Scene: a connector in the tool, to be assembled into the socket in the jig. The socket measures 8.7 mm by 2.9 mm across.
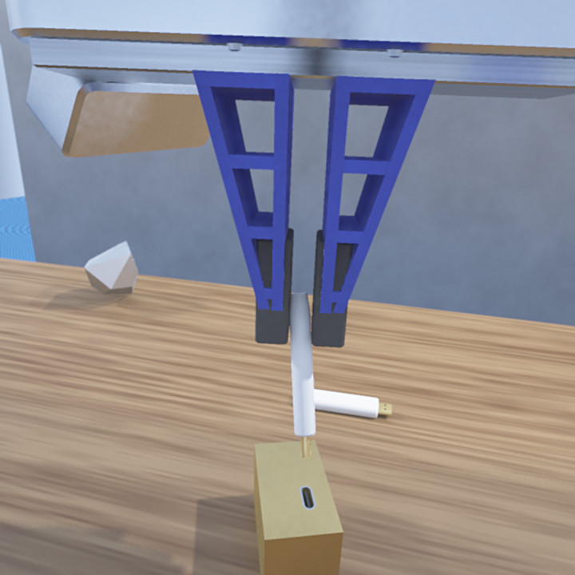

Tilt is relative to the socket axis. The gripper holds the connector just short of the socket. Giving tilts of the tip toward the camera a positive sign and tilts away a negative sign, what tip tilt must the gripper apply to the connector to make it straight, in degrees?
-18.0°

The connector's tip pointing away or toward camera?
toward

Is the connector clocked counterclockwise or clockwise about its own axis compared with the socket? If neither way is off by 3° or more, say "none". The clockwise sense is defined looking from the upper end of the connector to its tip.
Clockwise

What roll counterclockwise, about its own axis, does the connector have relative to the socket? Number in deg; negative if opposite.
-10.8

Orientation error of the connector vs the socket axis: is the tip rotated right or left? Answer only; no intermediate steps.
Right

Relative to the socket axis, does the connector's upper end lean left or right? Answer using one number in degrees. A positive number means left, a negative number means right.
6.1

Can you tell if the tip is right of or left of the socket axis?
Left

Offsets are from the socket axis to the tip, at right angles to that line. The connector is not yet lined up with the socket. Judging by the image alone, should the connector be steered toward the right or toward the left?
Toward the right

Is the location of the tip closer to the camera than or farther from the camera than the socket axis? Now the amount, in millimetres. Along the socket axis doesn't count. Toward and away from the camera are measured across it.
4.0 mm closer

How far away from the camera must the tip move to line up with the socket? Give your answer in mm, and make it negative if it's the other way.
4.0

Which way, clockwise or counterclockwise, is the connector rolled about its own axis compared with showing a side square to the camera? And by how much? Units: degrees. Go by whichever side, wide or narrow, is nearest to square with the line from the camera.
1.3° clockwise

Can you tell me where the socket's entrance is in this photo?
[307, 497]

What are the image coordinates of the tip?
[306, 453]

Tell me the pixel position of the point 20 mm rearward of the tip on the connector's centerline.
[303, 385]

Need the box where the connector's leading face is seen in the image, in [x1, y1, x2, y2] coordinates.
[301, 448, 310, 459]

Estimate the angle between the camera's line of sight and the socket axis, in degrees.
45.9

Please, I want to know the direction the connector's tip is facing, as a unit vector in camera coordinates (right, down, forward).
[0.04, 1.00, 0.02]

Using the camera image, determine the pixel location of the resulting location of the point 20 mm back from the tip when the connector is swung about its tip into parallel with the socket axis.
[309, 394]

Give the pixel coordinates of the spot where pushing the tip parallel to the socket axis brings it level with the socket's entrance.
[302, 506]

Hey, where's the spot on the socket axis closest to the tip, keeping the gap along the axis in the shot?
[311, 445]

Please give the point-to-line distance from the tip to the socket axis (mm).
4.2
